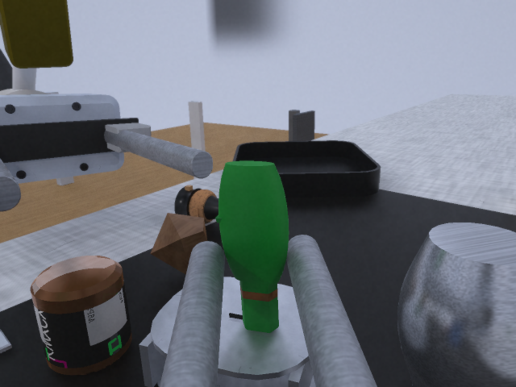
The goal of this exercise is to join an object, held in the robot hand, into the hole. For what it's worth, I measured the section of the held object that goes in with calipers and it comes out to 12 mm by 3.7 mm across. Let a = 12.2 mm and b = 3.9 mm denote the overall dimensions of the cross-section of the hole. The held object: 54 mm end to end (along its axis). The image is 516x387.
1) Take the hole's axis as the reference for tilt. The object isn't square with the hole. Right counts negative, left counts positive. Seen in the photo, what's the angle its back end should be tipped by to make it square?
-2°
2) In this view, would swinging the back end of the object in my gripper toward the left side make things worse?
Yes
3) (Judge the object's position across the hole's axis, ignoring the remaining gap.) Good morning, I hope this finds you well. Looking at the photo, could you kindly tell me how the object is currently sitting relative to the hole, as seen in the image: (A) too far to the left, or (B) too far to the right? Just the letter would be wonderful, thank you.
B
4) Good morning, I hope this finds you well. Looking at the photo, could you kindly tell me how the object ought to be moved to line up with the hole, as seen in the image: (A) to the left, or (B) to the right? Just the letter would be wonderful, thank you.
A
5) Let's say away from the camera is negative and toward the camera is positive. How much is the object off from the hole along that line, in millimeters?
+5 mm
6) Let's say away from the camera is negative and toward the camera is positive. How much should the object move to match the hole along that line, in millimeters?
-5 mm
